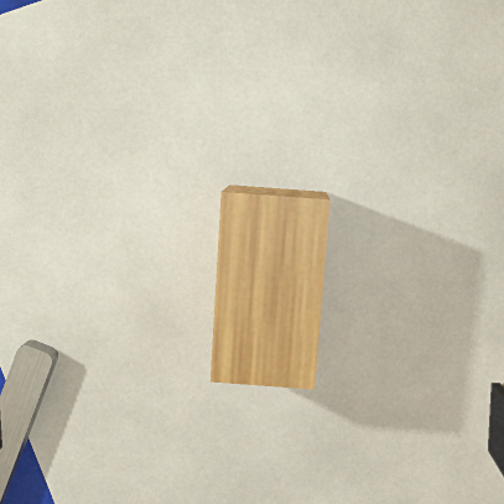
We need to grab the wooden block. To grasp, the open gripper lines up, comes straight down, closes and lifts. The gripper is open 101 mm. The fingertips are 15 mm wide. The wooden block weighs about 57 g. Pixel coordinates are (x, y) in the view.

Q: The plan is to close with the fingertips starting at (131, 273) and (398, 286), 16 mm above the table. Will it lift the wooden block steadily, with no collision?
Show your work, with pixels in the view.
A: Way in: clear.
The fingers overlap it by 20 mm from their tips.
Width at the pads: 37 mm
Once gripped, the pads press on it head-on.
Weight: about 57 g
Center of mass: (270, 283), 1 mm horizontally from the middle of where it's gripped
The pads can hold that.
Answer: Yes
